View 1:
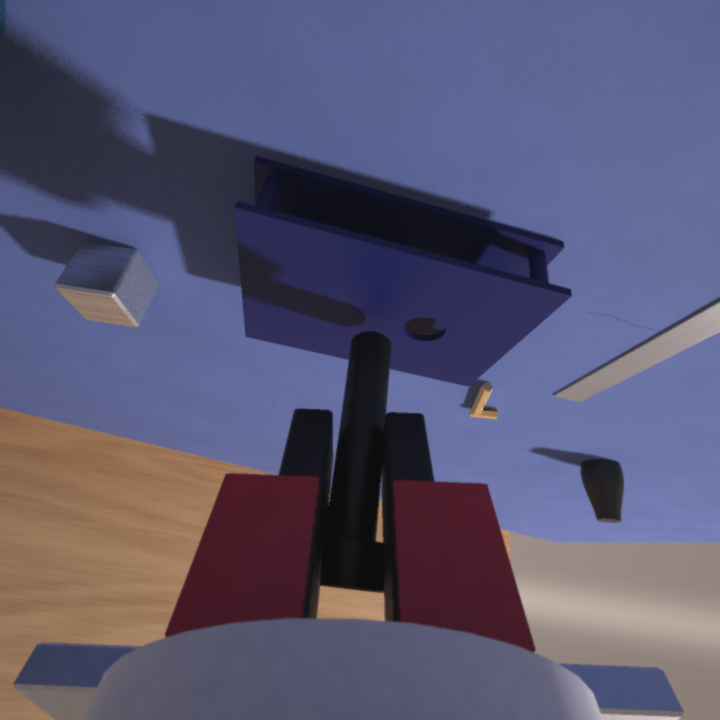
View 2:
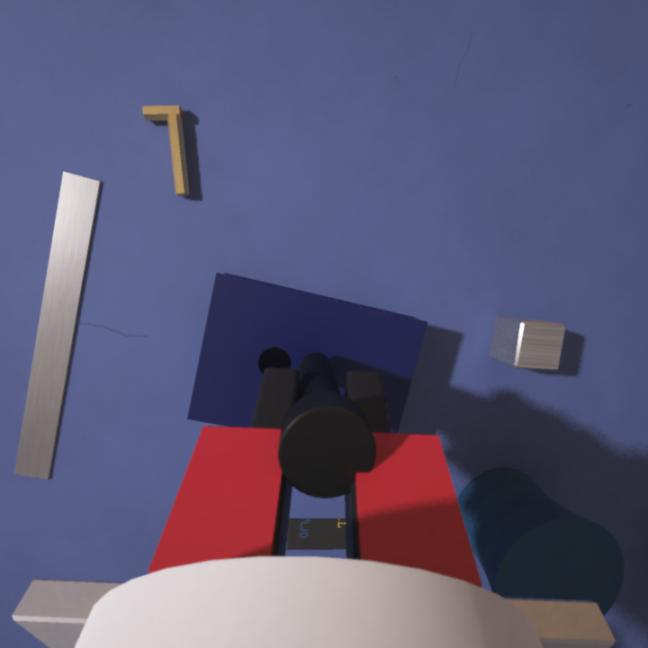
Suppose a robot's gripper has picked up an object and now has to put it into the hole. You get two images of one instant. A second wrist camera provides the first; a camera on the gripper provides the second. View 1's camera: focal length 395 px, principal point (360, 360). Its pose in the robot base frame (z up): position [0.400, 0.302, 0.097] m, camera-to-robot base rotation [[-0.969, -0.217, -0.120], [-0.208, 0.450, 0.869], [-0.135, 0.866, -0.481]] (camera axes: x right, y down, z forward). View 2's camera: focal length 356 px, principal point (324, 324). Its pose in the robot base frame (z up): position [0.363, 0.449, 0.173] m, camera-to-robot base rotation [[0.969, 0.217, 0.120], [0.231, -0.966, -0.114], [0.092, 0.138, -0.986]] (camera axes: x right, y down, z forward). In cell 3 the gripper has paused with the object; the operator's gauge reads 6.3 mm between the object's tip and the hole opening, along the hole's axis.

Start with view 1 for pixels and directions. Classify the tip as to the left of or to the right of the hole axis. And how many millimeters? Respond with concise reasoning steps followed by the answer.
Tip at (371, 339), hole at (424, 329)
Gap along the axis ≈ 6.3 mm
Pushed straight in, it lands at (374, 324)
Its miss has a component of 50.6 px left
Scale that way ≈ 2.95 px/mm
Offset = 50.6 / 2.95 = 17.2 mm
=> 17.2 mm left

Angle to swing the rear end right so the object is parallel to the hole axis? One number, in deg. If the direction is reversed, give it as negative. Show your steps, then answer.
Tip at (371, 339)
50 mm back along its center line: (355, 493)
If it were straight, that would be at (349, 493)
The difference has a component of 5.4 px right
At about 3.65 px/mm, that's 5.4 / 3.65 = 1.5 mm
Its rear end leans asin(1.5 / 50) = 2° that way, so its tip points left
=> -2

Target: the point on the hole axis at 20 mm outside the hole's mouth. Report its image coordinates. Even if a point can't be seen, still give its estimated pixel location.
(420, 382)

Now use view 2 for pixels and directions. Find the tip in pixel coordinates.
(315, 367)

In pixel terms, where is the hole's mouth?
(274, 363)

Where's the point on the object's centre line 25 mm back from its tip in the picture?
(317, 385)

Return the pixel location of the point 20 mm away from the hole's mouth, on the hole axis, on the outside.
(272, 376)

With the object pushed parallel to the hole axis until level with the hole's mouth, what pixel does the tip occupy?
(314, 363)
